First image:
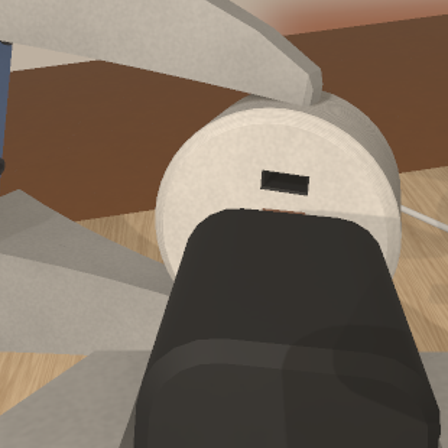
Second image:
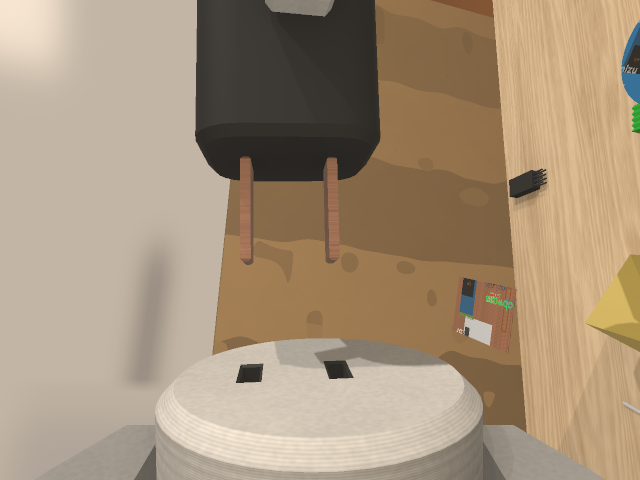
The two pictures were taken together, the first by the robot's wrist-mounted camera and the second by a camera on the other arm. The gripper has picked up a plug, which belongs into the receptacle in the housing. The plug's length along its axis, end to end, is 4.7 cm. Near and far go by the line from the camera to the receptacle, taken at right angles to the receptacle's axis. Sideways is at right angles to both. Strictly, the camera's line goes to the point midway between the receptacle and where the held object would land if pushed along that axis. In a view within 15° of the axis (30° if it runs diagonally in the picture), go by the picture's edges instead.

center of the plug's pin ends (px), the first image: [279, 254]
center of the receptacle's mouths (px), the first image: [281, 217]
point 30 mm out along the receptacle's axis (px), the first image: [242, 297]
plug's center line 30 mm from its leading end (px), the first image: [279, 374]
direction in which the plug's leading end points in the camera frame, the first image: [0.03, -0.20, 0.98]
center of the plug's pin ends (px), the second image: [290, 262]
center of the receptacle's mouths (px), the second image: [294, 370]
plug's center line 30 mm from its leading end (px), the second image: [287, 73]
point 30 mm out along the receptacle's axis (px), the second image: [291, 163]
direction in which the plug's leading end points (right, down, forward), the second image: [0.02, 0.99, -0.13]
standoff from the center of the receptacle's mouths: 16 mm
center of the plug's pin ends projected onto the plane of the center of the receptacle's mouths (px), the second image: [291, 366]
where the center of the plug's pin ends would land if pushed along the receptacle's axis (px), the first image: [294, 218]

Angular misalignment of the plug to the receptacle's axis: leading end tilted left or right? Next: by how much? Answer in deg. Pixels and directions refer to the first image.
left, 10°

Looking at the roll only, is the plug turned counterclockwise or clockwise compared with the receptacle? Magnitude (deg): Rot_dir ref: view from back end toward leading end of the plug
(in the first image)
0°

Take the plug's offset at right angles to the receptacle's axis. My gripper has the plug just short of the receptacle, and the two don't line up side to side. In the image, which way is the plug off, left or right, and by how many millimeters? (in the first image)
Right, 2 mm

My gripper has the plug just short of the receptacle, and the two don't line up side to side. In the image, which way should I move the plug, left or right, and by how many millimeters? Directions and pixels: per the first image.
Left, 2 mm

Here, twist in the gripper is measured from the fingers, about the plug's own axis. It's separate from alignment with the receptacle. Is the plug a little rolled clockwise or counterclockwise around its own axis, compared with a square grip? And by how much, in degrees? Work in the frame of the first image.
clockwise, 6°

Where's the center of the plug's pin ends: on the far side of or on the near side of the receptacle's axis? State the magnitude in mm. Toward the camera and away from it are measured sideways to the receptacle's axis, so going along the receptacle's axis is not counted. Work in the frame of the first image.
near side, 1 mm

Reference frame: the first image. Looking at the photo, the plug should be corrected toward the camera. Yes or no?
No

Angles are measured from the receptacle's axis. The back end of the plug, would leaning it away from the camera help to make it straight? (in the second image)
No

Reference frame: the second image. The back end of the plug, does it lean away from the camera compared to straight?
Yes
